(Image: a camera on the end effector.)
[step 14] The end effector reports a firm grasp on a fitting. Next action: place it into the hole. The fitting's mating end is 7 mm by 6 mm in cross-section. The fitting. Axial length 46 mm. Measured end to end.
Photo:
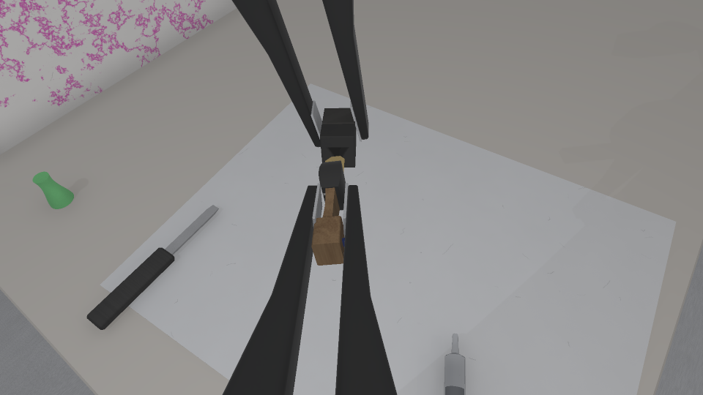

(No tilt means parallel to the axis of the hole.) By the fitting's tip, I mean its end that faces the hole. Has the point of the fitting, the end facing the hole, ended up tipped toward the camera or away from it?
Toward the camera

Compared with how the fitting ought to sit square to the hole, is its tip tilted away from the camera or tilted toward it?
Toward it

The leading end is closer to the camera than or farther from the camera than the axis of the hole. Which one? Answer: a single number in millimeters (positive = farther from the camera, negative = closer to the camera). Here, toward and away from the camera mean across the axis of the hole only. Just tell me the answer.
-4

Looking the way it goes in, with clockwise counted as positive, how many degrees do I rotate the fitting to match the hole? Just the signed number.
+7

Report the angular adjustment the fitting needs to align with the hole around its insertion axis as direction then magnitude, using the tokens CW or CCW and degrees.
CW 7
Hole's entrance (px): [337, 152]
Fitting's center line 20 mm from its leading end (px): [333, 194]
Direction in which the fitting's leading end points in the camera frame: [0.02, -0.66, 0.75]
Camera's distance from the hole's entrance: 17.0 cm
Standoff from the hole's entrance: 11 mm
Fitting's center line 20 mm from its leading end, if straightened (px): [332, 192]
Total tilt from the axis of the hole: 3 deg
